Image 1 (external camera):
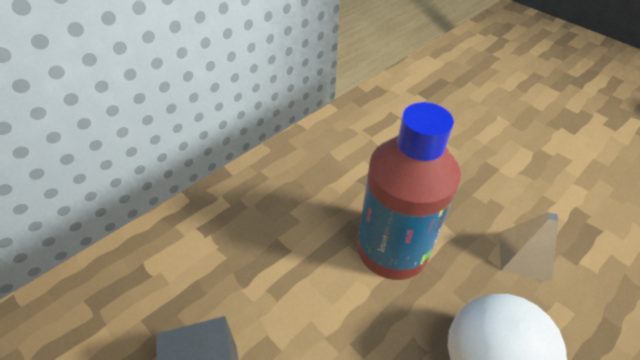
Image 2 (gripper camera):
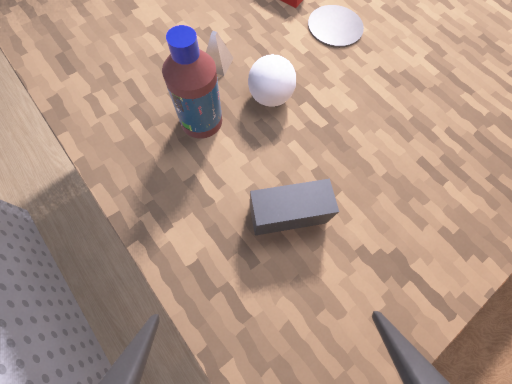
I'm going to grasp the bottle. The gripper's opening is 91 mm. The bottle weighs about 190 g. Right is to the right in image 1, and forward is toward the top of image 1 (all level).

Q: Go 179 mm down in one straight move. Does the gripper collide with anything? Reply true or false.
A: false
